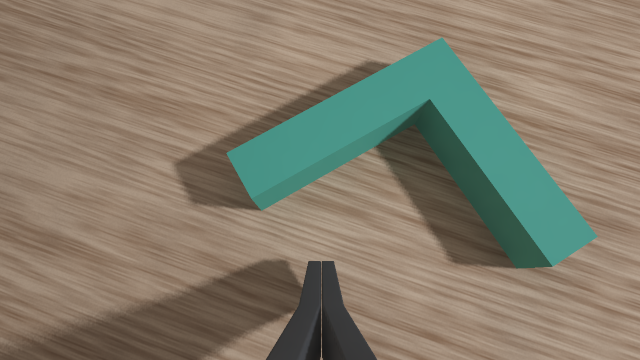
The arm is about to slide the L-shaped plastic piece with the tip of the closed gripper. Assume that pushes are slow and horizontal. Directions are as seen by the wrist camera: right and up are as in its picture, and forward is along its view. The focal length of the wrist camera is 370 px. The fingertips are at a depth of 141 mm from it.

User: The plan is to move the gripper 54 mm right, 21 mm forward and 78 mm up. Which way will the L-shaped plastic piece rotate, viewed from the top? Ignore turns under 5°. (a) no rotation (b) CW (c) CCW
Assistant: a

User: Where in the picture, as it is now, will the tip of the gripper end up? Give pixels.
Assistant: [443, 90]

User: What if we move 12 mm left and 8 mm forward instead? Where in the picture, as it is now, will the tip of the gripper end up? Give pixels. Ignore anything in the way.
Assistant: [290, 278]
